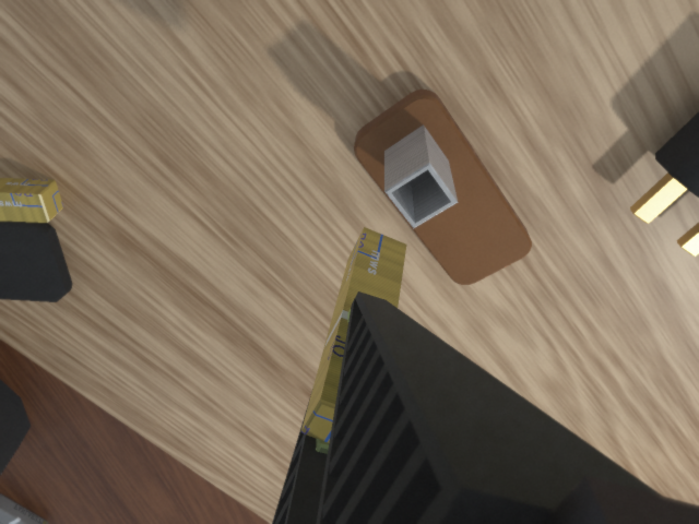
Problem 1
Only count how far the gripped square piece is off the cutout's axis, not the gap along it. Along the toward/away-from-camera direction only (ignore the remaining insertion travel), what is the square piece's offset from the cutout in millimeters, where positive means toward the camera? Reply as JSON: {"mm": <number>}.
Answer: {"mm": -3}
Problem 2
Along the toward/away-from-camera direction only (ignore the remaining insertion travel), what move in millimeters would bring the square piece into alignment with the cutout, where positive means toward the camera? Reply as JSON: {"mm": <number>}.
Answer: {"mm": 3}
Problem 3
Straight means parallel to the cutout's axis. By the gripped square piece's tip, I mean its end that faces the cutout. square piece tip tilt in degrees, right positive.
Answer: 7
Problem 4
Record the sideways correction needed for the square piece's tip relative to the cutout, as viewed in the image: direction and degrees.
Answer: Left, 7°
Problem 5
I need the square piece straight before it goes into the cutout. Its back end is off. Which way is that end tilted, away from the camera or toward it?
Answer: Away from the camera.
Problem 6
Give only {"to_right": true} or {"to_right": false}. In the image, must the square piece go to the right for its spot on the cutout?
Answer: {"to_right": true}
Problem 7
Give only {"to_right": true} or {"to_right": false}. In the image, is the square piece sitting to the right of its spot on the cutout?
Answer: {"to_right": false}
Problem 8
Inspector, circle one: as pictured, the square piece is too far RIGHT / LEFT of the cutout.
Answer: Left
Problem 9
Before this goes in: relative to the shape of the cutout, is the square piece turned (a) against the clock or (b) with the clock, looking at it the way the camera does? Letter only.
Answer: a
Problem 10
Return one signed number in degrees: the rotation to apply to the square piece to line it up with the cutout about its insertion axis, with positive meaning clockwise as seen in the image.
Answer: 32
